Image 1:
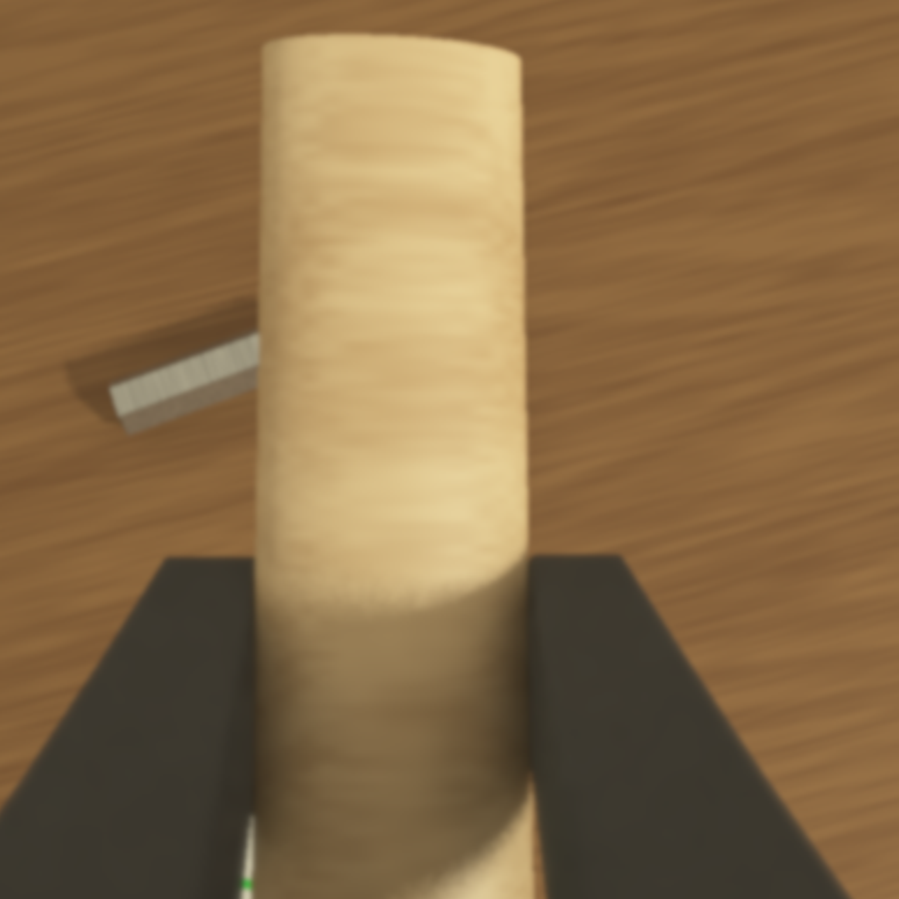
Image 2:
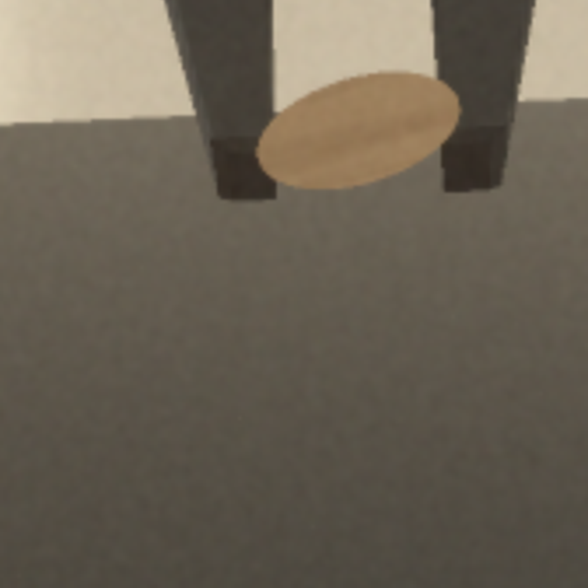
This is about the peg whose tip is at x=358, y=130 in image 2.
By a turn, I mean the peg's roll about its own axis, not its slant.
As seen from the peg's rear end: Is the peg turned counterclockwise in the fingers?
no
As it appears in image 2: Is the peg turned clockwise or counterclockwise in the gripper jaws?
counterclockwise
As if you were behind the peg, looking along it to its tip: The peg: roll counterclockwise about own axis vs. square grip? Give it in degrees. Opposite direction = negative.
-14
